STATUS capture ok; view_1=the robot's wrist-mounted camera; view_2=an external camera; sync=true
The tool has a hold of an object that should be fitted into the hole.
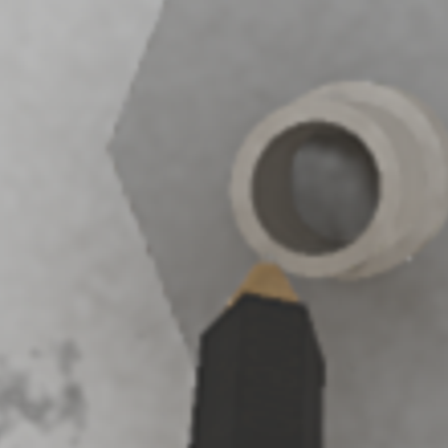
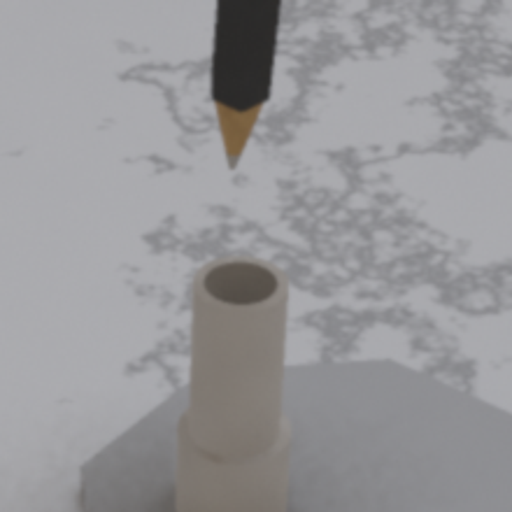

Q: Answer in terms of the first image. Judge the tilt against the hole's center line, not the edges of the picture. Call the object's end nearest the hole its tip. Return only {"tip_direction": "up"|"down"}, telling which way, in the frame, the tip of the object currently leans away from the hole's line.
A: {"tip_direction": "up"}

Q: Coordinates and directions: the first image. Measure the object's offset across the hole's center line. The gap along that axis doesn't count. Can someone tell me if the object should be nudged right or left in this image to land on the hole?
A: It should be nudged right.

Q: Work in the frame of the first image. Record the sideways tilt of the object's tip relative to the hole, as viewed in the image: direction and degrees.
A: Left, 6°

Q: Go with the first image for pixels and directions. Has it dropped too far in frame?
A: Yes
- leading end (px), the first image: (267, 258)
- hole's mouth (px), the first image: (315, 188)
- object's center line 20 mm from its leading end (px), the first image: (262, 349)
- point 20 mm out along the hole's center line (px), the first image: (289, 194)
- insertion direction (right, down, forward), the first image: [0.20, -0.27, 0.94]
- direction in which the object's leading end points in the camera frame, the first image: [0.08, -0.57, 0.82]
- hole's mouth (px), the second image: (240, 283)
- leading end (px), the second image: (232, 167)
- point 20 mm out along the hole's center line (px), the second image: (245, 182)
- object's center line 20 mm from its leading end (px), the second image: (240, 86)
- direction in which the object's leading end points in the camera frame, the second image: [0.00, 0.48, 0.87]
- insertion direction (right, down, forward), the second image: [0.01, 0.75, 0.66]
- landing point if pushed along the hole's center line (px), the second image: (227, 299)
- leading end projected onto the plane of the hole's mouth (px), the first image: (303, 244)
